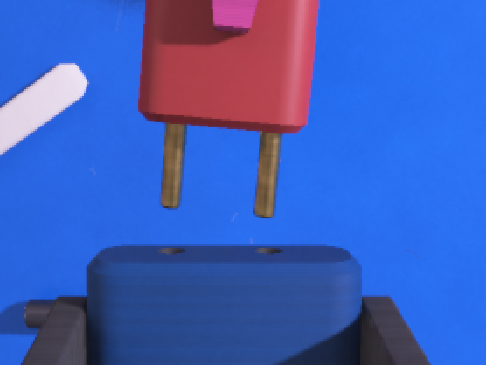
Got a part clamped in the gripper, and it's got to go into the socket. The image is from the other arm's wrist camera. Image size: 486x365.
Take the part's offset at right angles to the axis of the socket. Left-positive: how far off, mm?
1 mm
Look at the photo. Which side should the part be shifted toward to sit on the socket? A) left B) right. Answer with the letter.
B
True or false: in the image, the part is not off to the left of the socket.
False
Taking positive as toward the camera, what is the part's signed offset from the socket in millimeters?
-5 mm
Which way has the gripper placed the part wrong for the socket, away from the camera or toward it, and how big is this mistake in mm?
Away from the camera, 5 mm.
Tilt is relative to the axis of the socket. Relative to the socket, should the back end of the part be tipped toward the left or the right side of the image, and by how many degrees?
Toward the left side, 5 degrees
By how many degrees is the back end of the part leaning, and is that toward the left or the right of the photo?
5°, toward the right.
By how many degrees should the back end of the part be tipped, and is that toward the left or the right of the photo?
5°, toward the left.
